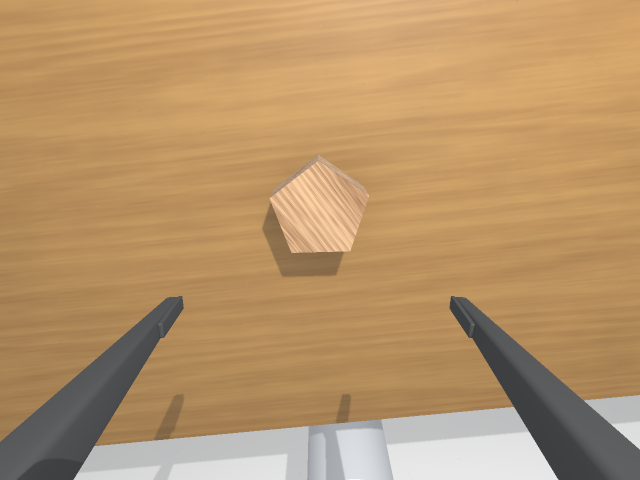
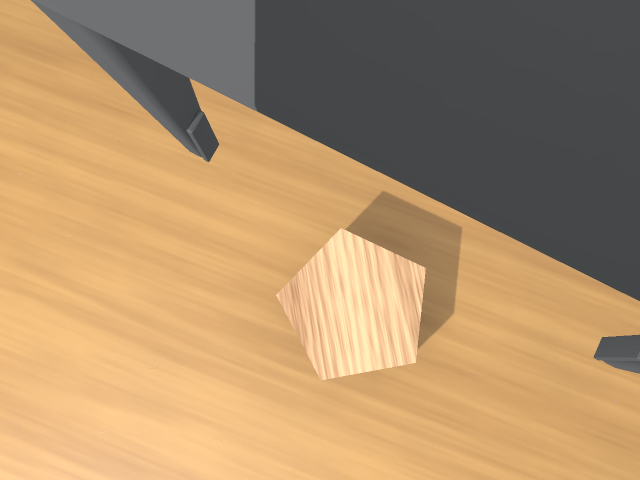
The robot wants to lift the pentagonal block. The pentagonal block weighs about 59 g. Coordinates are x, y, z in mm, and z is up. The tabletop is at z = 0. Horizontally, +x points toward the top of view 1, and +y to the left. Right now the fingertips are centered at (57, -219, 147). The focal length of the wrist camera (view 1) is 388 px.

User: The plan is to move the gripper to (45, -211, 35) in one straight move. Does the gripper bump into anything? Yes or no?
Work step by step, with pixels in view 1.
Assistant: Path of the gripper's tip: (316, 302) to (304, 239)
Height above the table: 147 mm to 35 mm
Nothing is in the way.
Answer: No

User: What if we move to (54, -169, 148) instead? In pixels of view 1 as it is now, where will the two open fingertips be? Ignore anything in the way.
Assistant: (55, 309) and (324, 309)

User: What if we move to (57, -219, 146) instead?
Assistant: (183, 301) and (449, 301)
